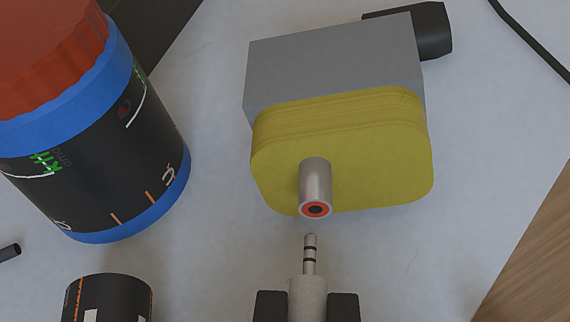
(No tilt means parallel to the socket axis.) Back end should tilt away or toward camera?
toward
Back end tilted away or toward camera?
away
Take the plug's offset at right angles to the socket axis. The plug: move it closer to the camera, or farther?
Closer
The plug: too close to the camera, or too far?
Too far
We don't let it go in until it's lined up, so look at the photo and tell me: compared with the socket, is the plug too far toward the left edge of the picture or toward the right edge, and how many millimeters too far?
Toward the left edge, 1.3 mm
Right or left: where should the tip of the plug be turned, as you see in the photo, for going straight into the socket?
left
